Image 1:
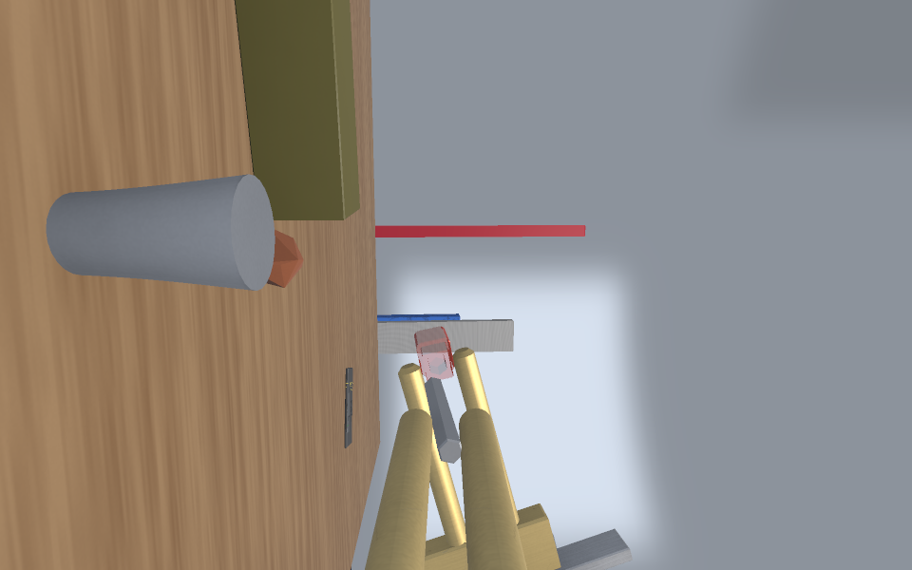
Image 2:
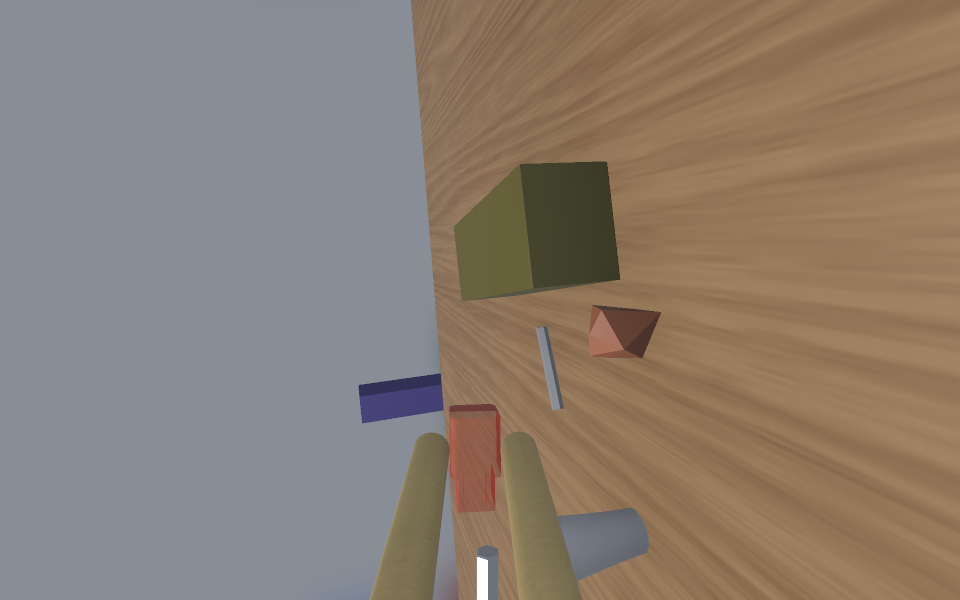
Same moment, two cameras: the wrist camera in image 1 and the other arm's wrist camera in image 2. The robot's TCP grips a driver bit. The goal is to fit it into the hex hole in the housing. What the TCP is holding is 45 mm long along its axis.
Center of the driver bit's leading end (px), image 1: [433, 385]
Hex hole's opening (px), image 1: [438, 366]
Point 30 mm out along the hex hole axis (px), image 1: [448, 404]
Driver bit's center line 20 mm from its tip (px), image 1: [439, 409]
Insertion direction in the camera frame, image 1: [-0.14, -0.20, 0.97]
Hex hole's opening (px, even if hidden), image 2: [474, 502]
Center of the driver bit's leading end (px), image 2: [487, 551]
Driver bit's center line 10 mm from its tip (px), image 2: [487, 587]
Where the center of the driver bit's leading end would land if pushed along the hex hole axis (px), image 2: [487, 503]
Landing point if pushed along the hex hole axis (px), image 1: [430, 371]

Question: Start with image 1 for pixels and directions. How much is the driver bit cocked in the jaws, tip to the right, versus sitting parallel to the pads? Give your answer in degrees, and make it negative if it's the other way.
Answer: -7

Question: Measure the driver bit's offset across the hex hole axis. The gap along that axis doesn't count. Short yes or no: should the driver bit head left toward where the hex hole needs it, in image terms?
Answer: No

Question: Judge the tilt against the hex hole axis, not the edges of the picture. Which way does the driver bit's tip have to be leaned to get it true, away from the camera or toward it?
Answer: Toward

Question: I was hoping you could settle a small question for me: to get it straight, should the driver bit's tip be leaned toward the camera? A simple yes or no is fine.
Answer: Yes

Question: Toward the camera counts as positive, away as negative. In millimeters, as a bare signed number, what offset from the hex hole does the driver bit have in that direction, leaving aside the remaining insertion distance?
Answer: -1.0

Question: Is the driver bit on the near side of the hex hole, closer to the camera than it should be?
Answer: No
